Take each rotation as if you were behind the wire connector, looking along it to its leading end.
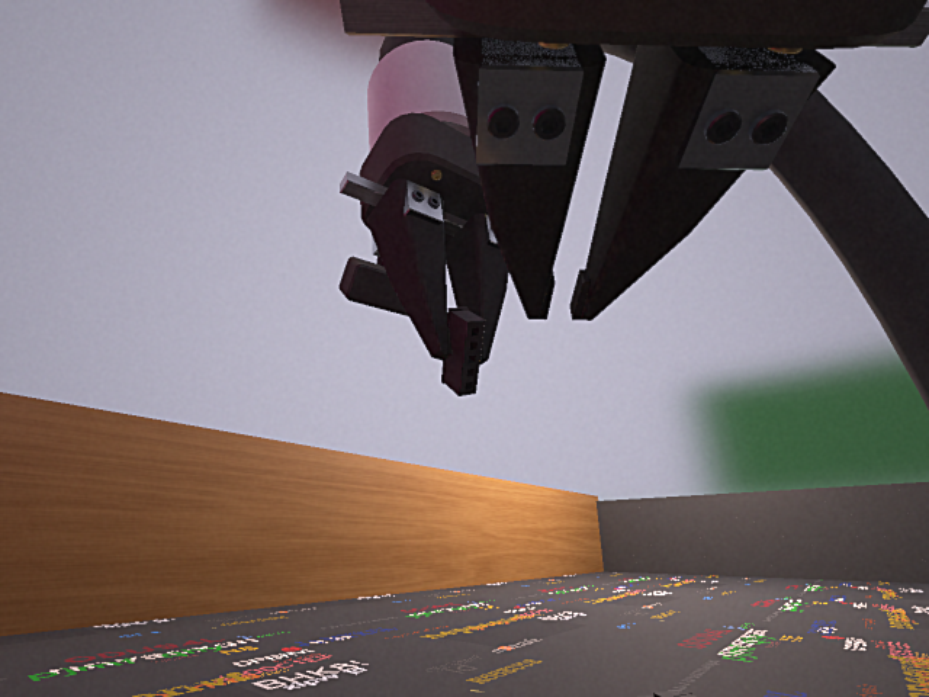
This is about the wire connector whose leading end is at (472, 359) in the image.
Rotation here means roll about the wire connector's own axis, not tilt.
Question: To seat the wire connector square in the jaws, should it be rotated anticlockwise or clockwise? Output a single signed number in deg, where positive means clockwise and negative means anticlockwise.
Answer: -16
